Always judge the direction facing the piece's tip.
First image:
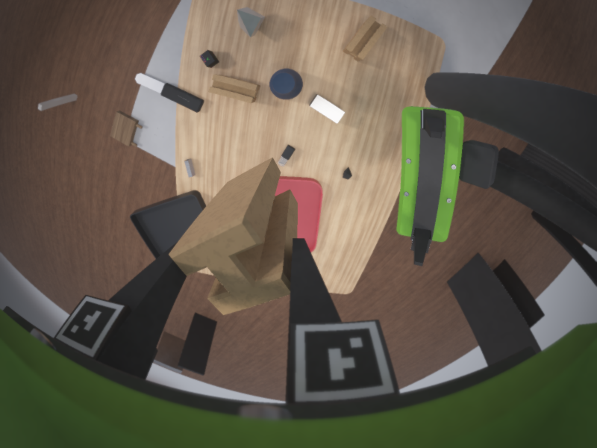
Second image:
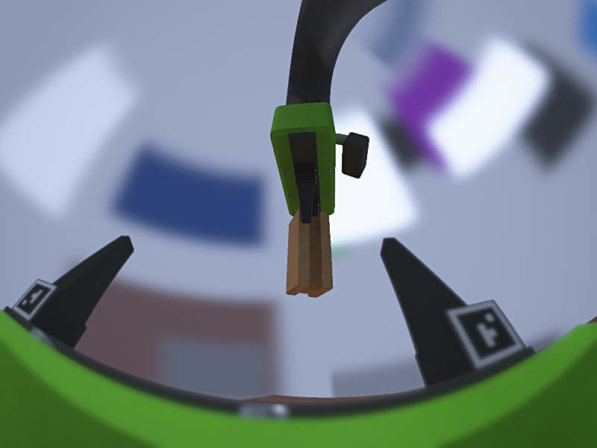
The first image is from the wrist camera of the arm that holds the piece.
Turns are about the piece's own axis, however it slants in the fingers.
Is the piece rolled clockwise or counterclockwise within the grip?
Clockwise
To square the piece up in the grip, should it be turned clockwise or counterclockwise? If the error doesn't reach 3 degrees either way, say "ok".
Counterclockwise
